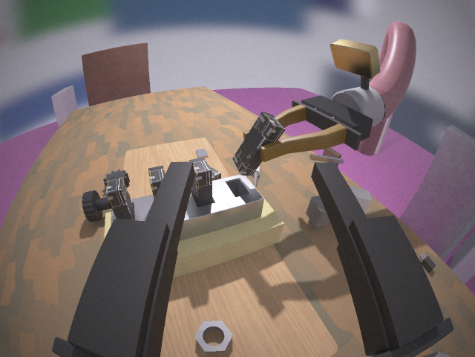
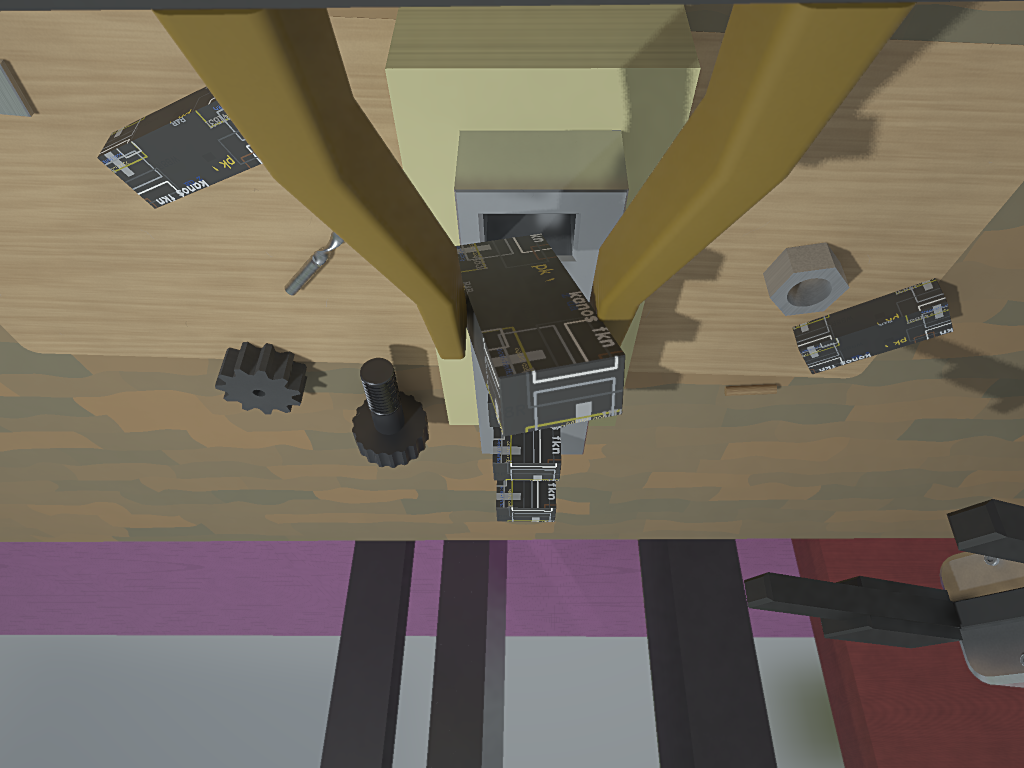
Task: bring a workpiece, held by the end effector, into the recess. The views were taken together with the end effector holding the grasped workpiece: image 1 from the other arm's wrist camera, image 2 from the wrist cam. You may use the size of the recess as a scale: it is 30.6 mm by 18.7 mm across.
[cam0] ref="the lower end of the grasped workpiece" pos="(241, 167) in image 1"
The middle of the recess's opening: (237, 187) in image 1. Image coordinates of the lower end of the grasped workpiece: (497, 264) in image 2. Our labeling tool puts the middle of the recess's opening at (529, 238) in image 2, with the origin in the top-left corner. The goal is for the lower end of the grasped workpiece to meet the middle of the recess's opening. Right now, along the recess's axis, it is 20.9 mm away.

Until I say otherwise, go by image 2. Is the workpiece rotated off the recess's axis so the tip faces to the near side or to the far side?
Far side

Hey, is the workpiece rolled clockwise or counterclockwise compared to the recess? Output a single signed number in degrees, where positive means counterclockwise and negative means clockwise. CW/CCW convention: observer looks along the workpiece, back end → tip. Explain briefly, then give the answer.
Across its tip, its midline runs from (452, 271) to (541, 258)
Matched to the recess, that would run from (452, 271) to (541, 258)
So it's rolled about 0°
Final answer: 0

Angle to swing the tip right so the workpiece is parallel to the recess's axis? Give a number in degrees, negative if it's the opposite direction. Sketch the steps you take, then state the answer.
Tip at (497, 264)
50 mm back along its center line: (538, 346)
If it were straight, that would be at (492, 400)
The difference has a component of 44.8 px right
At about 3.88 px/mm, that's 44.8 / 3.88 = 11.5 mm
Its back end leans asin(11.5 / 50) = 13° that way, so its tip points left
Final answer: +13

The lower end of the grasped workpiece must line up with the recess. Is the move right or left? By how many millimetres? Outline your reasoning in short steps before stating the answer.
Tip at (497, 264), recess at (529, 238)
Gap along the axis ≈ 20.9 mm
Pushed straight in, it lands at (499, 218)
Its miss has a component of 30.1 px left
Scale that way ≈ 3.0 px/mm
Offset = 30.1 / 3.0 = 10.0 mm
Final answer: 10.0 mm right

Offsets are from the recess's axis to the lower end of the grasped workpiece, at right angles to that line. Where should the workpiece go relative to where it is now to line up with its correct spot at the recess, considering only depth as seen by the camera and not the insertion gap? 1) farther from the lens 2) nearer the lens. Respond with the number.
1

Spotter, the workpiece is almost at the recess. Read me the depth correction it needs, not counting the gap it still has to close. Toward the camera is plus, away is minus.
-8.5 mm

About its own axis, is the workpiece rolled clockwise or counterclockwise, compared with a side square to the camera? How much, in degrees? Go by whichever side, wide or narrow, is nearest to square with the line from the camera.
20 deg clockwise
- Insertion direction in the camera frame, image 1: [-0.05, 0.81, 0.59]
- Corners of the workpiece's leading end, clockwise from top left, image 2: (449, 246), (541, 233), (542, 281), (455, 295)
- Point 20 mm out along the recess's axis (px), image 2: (529, 282)
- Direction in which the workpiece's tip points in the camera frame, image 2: [-0.22, -0.56, 0.80]
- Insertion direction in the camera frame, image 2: [0.01, -0.83, 0.56]
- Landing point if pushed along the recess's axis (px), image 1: (240, 181)
